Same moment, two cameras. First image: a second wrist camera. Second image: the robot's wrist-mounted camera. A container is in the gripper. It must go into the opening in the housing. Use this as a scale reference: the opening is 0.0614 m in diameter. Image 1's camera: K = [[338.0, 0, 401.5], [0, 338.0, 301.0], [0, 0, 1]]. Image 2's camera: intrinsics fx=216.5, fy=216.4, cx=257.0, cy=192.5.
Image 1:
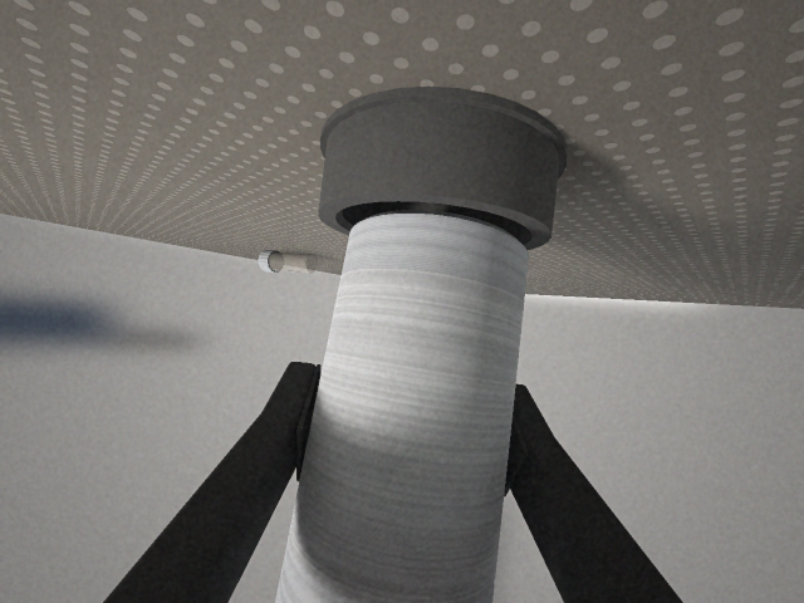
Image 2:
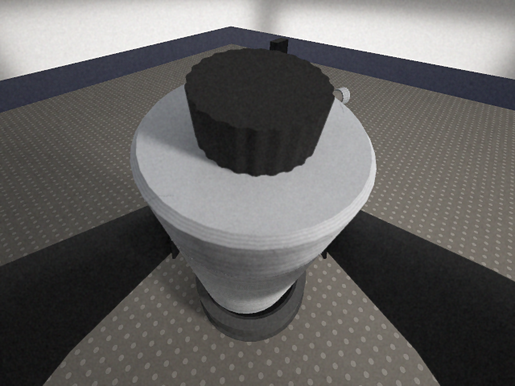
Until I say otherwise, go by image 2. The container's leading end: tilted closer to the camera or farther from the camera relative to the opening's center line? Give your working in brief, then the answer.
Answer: If it were straight, the container would be seen about 25° from end-on
It's seen about 16° from end-on
Its rear end leans 25 - 16 = 9° closer to the camera, so its leading end points farther from the camera
Final answer: farther
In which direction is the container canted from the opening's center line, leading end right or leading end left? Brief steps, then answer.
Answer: Leading end at (247, 264)
50 mm back along its center line: (249, 234)
If it were straight, that would be at (243, 221)
The difference has a component of 4.8 px right
At about 1.98 px/mm, that's 4.8 / 1.98 = 2.4 mm
Its rear end leans asin(2.4 / 50) = 3° that way, so its leading end points left
Final answer: left
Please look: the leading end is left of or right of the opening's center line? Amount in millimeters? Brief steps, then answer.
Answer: Leading end at (247, 264), opening at (251, 267)
Gap along the axis ≈ 4.6 mm
Pushed straight in, it lands at (247, 266)
Its miss has a component of 3.7 px left
Scale that way ≈ 1.43 px/mm
Offset = 3.7 / 1.43 = 2.6 mm
Final answer: 2.6 mm left
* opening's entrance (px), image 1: (431, 233)
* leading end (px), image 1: (437, 247)
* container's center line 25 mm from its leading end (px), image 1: (426, 318)
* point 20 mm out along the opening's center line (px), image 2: (250, 253)
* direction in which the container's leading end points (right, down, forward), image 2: [-0.06, 0.56, 0.82]
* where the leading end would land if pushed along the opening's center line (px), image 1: (438, 234)
